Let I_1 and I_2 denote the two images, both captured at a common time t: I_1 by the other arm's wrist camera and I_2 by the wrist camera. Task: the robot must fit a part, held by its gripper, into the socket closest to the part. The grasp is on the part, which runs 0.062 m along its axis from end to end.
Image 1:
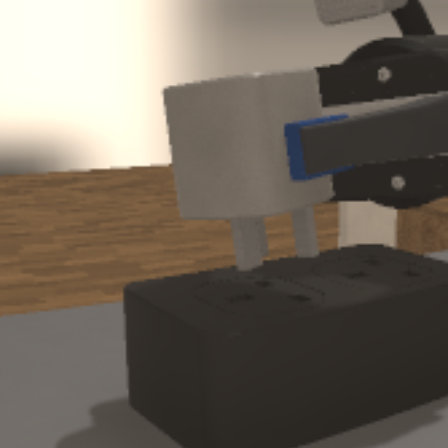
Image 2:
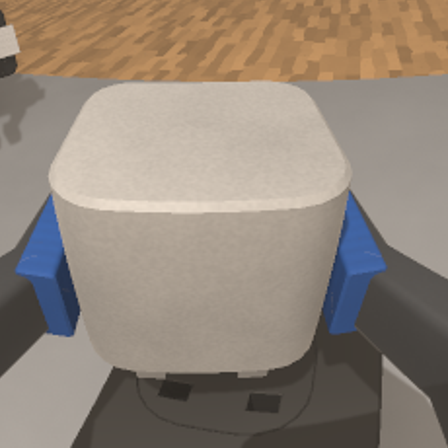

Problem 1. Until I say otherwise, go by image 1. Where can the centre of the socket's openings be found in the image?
(258, 294)
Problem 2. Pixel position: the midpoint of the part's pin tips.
(265, 262)
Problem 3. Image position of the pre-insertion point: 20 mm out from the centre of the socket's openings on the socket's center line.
(257, 237)
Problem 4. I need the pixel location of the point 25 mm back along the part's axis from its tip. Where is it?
(254, 189)
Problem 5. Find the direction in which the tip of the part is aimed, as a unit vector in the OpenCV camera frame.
[0.14, 0.99, 0.00]
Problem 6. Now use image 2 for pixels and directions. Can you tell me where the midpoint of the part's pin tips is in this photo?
(201, 341)
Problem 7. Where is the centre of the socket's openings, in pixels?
(227, 366)
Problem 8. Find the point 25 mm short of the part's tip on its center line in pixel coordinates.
(201, 279)
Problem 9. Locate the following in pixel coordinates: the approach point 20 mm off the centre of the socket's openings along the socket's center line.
(217, 330)
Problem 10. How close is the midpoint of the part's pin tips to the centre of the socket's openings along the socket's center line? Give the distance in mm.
12.4 mm
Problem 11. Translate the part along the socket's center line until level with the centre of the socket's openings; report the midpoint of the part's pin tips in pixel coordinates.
(208, 362)
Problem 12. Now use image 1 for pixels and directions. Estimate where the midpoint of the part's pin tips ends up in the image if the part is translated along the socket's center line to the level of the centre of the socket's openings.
(265, 298)
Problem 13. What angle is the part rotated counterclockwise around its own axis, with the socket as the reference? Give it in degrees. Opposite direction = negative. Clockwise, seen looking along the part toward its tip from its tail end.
16
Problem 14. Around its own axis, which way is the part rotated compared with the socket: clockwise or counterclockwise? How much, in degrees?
Counterclockwise, 16°
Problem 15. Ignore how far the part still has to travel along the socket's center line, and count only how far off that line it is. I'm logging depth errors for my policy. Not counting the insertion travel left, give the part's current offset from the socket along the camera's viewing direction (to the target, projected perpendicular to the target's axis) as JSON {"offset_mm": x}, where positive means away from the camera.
{"offset_mm": -4.3}
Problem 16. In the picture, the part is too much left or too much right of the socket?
Too much right
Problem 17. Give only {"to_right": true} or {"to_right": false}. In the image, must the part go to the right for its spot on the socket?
{"to_right": false}
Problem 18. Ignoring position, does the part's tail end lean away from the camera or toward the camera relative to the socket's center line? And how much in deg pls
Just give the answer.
Away, 4°
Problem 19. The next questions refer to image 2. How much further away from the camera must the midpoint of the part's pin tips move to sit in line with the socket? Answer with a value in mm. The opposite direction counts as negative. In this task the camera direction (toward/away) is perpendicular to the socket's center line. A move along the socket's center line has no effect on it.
-2.7
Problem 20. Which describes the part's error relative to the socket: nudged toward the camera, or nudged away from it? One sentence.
It's nudged away from the camera.
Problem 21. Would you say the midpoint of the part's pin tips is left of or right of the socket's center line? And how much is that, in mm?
Left, 4.1 mm
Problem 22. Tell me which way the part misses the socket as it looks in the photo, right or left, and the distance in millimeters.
Left, 4.1 millimeters
